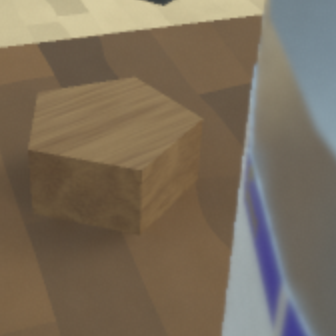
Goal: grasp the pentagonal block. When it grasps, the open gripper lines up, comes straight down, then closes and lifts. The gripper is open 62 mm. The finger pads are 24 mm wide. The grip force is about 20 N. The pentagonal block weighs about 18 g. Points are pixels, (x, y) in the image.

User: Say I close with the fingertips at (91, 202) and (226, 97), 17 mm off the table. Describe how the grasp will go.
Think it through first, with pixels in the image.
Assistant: Way in: clear.
The fingers overlap it by 3 mm from their tips.
Width at the pads: 38 mm
Once gripped, the pads press on it about 20° from head-on.
Weight: about 18 g
Center of mass: (109, 150), 13 mm horizontally from the middle of where it's gripped
The pads can hold that.
Answer: It's held firmly, and lifts cleanly.
